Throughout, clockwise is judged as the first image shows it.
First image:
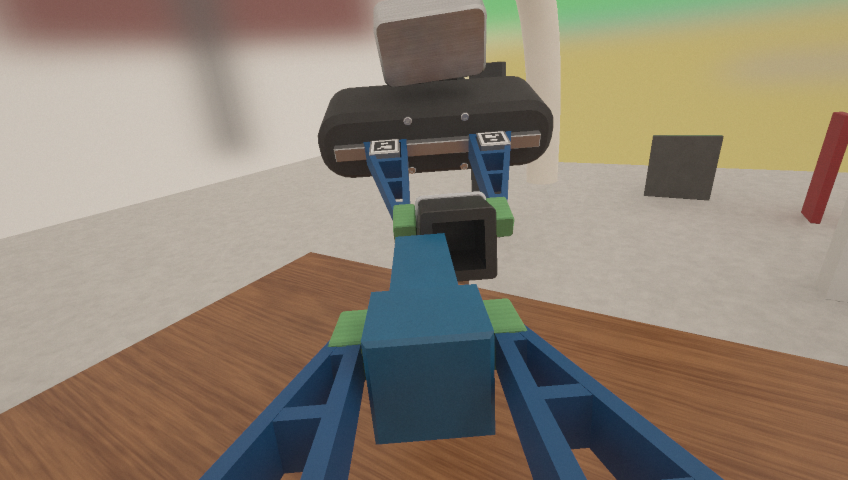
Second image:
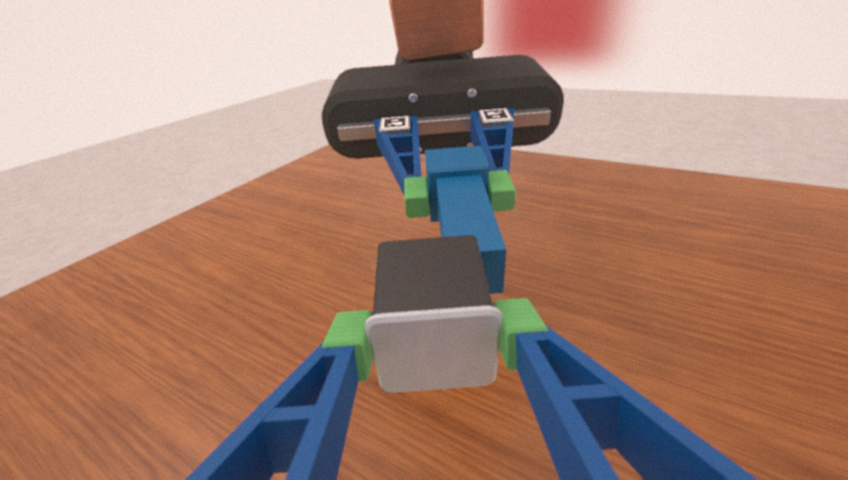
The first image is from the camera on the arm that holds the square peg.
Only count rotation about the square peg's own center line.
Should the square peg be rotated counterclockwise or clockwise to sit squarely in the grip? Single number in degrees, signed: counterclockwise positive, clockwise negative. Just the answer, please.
0.0
